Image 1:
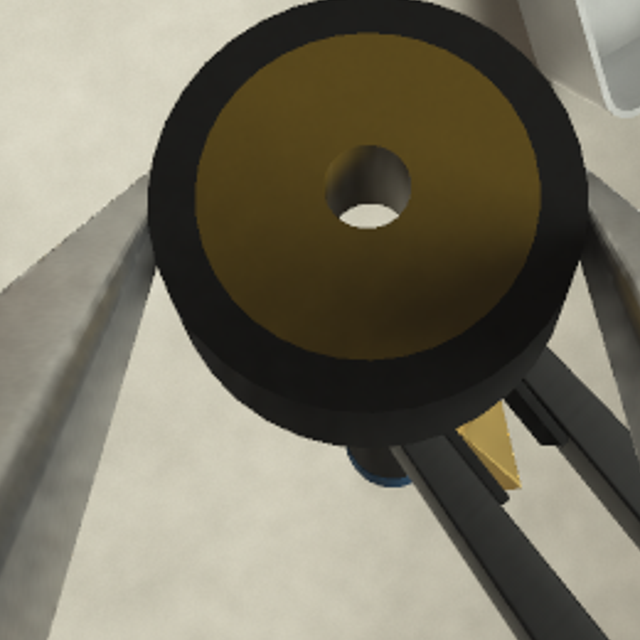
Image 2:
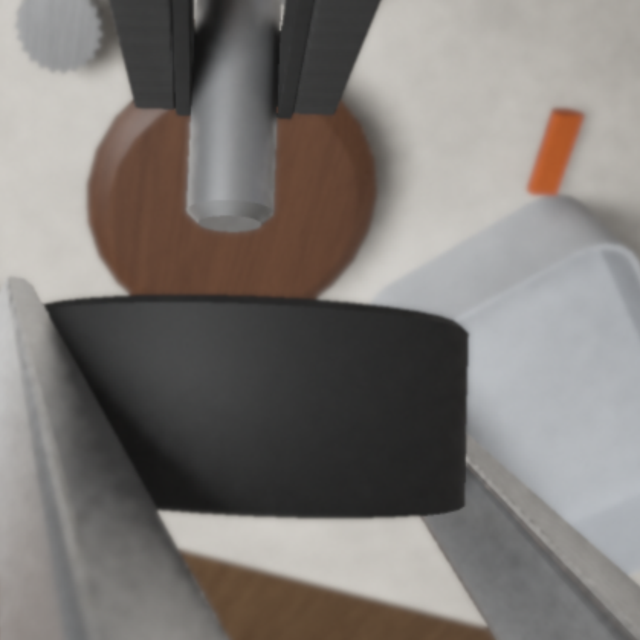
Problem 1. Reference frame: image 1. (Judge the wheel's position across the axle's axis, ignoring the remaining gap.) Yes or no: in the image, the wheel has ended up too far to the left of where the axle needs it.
Yes
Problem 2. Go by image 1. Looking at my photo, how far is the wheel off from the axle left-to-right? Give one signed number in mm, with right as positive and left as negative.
-4.1 mm
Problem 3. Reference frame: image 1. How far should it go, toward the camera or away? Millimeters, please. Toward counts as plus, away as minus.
+1.6 mm
